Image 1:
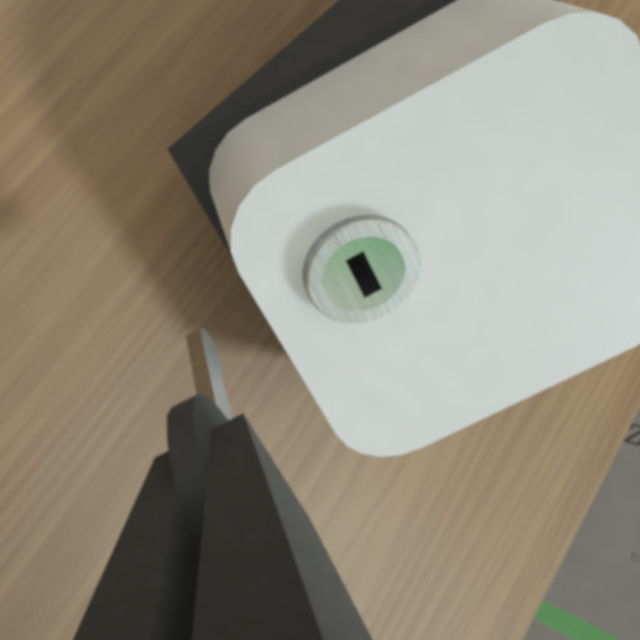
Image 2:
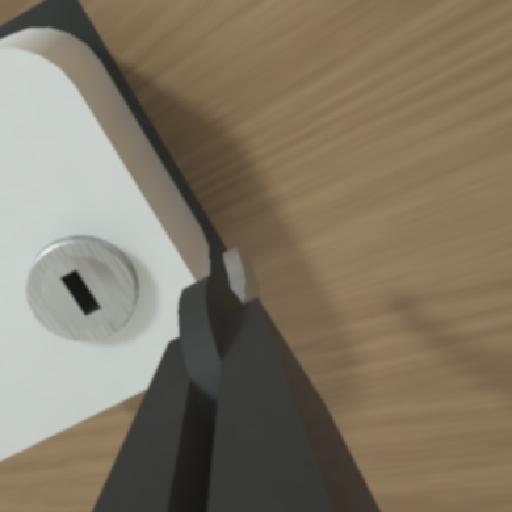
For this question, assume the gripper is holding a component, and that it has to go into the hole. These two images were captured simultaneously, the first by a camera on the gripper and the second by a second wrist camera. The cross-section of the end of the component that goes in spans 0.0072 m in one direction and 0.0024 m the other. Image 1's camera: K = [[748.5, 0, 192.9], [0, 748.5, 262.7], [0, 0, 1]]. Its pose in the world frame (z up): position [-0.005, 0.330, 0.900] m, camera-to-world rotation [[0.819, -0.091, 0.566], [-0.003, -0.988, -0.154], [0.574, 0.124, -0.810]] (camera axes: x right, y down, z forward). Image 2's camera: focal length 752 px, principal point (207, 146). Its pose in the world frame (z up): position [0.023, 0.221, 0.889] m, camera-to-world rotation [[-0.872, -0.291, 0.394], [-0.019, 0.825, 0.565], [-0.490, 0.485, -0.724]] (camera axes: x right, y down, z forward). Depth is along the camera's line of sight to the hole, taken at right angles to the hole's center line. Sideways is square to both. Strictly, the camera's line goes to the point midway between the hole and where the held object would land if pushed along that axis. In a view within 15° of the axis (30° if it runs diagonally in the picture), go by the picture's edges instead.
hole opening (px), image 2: (80, 292)
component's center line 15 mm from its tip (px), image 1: (215, 399)
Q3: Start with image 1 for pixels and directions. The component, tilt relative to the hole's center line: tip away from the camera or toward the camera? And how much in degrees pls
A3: 0°
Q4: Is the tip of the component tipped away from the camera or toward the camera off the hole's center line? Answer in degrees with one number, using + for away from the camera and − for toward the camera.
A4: 0
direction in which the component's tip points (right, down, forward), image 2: [0.01, -0.27, 0.96]
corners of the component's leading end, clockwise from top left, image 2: (230, 258), (243, 251), (250, 262), (236, 269)
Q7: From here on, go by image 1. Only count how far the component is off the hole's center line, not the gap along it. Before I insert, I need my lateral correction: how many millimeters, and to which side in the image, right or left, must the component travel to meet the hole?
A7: 27 mm, right
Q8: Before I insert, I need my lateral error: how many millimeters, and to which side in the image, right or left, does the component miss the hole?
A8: 27 mm, left
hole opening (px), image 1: (363, 274)
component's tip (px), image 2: (240, 260)
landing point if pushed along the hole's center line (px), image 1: (198, 324)
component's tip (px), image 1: (201, 337)
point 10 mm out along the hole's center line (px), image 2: (69, 323)
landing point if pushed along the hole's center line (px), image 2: (239, 250)
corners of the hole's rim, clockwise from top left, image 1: (344, 260), (363, 250), (382, 288), (364, 298)
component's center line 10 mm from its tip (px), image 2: (242, 289)
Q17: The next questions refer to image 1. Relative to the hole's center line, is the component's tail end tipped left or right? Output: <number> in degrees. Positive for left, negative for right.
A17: 0
